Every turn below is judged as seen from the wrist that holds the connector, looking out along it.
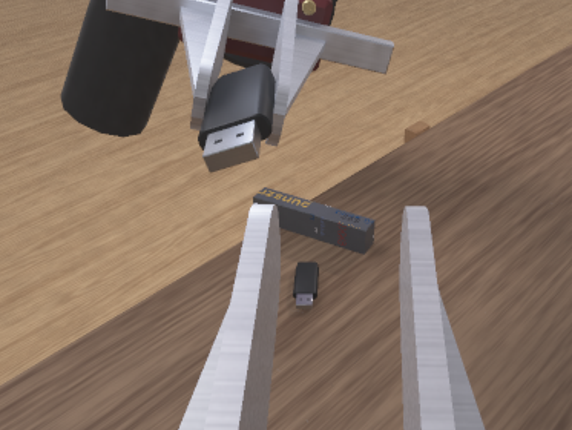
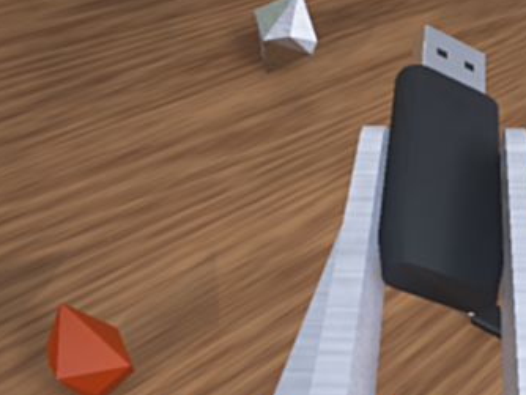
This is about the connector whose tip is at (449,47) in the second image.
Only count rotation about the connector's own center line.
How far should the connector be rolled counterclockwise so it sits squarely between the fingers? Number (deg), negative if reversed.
30.8
